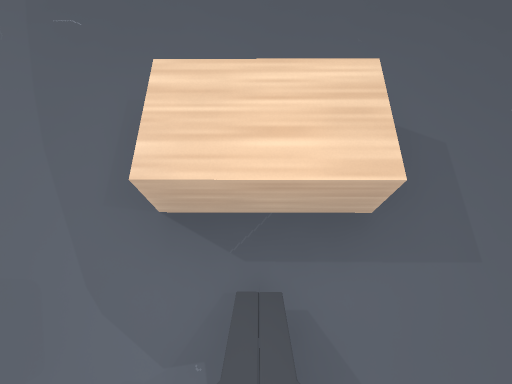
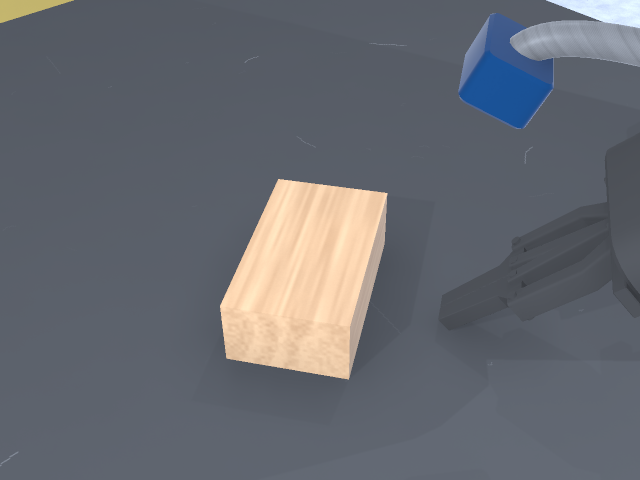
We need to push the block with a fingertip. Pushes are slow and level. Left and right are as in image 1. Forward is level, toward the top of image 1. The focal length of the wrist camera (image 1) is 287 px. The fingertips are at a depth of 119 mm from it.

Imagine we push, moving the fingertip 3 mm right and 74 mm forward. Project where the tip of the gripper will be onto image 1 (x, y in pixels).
(263, 148)

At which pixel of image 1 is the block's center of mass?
(265, 138)

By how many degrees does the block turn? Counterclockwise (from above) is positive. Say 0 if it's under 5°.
0

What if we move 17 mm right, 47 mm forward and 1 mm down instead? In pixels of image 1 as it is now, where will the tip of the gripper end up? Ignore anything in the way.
(293, 196)
